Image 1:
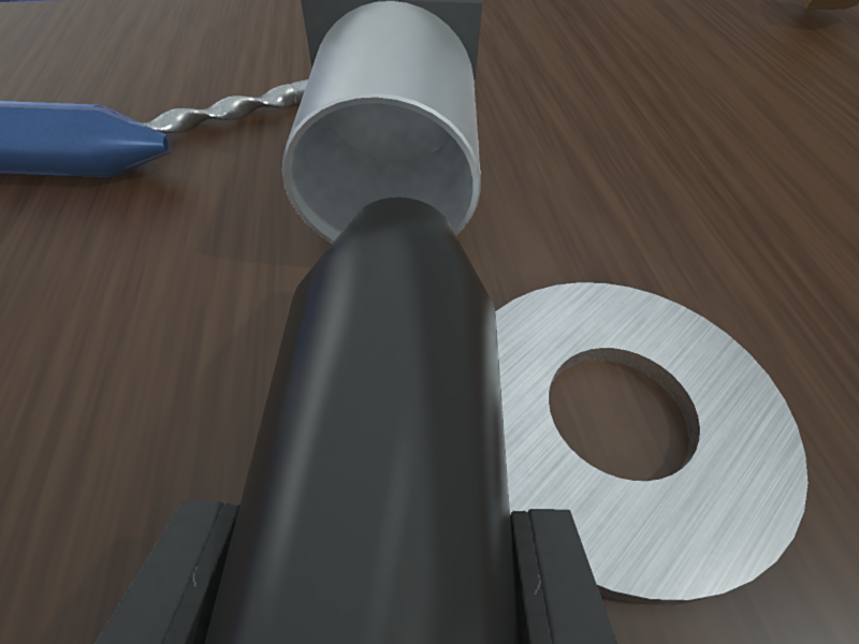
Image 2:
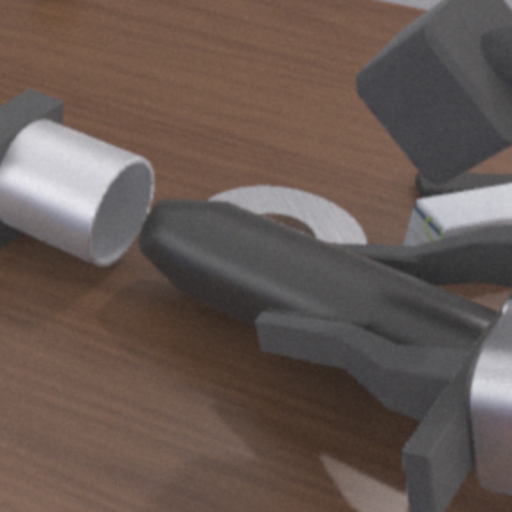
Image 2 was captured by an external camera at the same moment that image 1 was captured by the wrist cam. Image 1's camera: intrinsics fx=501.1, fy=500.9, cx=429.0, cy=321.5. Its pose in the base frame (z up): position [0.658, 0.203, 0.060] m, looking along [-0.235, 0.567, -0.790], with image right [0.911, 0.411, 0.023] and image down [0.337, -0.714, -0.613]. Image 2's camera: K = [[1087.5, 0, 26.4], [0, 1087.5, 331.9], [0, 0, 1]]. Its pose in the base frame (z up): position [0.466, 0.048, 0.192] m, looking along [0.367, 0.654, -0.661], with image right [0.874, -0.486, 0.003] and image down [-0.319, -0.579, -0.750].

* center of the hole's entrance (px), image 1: (382, 190)
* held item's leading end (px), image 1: (401, 239)
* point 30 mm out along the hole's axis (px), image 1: (365, 325)
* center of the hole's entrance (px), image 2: (122, 213)
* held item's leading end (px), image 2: (155, 226)
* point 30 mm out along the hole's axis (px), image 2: (210, 250)
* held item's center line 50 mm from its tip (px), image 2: (307, 292)
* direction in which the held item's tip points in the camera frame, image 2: [-0.79, -0.41, 0.46]
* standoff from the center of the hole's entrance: 9 mm
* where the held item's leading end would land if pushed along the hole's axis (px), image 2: (129, 215)
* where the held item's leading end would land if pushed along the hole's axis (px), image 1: (404, 204)
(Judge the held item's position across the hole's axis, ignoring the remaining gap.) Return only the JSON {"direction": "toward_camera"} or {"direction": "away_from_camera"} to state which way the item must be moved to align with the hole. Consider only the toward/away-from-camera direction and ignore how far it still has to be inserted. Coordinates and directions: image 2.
{"direction": "toward_camera"}
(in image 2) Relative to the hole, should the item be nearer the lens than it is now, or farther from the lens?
Nearer
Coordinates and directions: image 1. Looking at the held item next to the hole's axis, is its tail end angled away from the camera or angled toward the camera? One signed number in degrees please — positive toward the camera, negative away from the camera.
0
